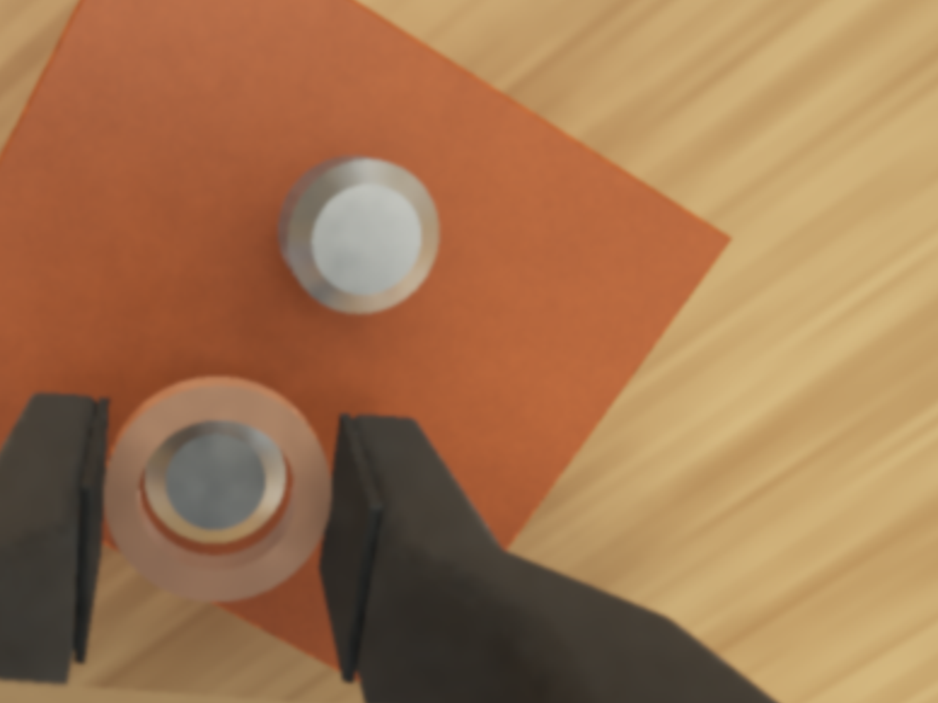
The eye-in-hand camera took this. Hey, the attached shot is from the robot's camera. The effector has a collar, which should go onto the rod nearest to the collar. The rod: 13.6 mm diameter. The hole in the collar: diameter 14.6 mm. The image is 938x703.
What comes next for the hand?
It's lined up and straight, so slide it straight on.

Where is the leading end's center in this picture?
(215, 483)

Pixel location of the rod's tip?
(215, 482)

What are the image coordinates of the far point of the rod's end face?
(221, 529)

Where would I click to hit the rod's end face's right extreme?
(265, 476)

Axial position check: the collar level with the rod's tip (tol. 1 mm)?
Yes

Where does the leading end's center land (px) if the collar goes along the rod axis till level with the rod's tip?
(215, 483)

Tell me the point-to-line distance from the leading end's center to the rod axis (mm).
0 mm
